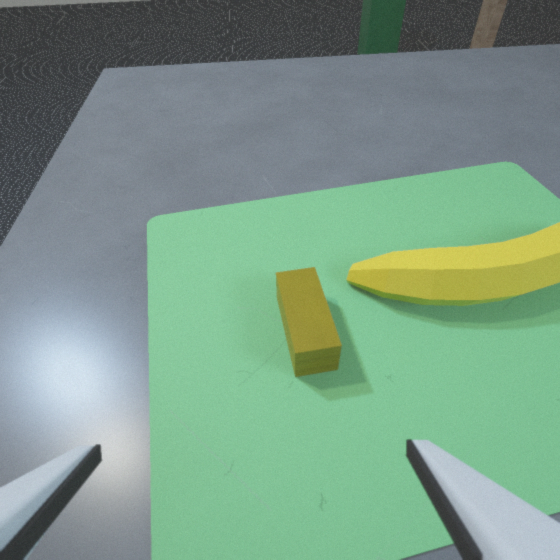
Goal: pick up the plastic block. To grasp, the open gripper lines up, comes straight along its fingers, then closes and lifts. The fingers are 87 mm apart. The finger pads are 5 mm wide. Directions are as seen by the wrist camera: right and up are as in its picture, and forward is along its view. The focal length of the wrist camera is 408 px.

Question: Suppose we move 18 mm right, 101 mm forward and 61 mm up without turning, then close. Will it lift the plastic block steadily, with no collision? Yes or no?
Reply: No

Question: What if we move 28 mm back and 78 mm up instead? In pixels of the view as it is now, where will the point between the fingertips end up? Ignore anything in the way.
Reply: [244, 145]

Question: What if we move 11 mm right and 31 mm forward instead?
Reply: [290, 414]

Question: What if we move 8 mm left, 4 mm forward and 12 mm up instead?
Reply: [225, 403]

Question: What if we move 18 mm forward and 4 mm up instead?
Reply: [256, 413]

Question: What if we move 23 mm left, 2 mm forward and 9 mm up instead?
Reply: [175, 417]

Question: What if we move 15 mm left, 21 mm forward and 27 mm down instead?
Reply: [212, 503]

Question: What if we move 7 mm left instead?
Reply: [229, 449]
